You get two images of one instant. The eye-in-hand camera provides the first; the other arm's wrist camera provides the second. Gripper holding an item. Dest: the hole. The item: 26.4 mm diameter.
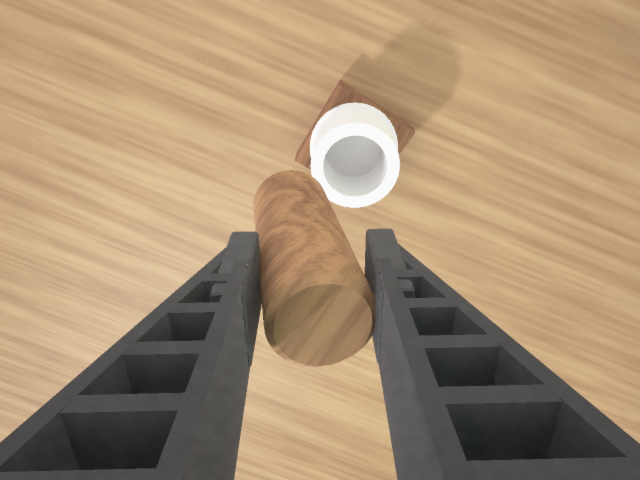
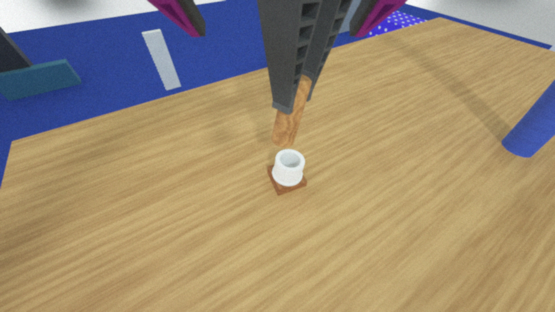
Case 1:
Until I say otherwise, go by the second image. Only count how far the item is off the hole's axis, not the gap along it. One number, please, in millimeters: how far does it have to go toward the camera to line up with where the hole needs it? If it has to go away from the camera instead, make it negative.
-20 mm

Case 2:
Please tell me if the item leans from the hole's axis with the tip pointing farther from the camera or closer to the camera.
Closer

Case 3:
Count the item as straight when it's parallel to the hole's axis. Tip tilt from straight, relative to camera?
11° toward the camera.

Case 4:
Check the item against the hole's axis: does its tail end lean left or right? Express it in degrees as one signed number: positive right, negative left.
4

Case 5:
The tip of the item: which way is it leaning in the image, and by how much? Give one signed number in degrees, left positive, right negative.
4°
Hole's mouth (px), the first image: (355, 167)
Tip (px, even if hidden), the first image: (289, 203)
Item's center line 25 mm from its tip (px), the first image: (298, 233)
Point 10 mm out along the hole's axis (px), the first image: (355, 174)
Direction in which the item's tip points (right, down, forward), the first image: [-0.16, -0.44, 0.88]
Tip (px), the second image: (282, 141)
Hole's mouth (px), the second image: (290, 159)
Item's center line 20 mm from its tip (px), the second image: (286, 126)
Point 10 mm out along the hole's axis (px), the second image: (291, 154)
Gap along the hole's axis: 48 mm
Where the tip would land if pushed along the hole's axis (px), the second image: (277, 168)
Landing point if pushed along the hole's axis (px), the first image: (300, 159)

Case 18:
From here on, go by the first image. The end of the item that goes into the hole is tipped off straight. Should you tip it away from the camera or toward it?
toward

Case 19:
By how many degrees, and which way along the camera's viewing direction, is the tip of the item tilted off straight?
2° away from the camera
